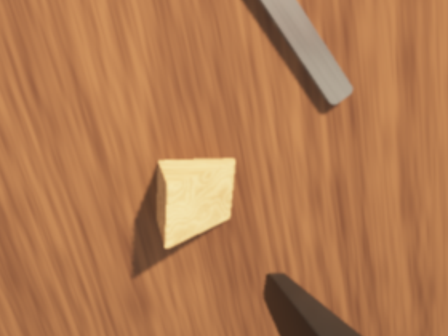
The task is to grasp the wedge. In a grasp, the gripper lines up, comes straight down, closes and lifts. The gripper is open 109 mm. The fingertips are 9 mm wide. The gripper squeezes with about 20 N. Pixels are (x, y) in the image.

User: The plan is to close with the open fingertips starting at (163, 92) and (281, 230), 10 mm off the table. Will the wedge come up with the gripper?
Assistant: No.
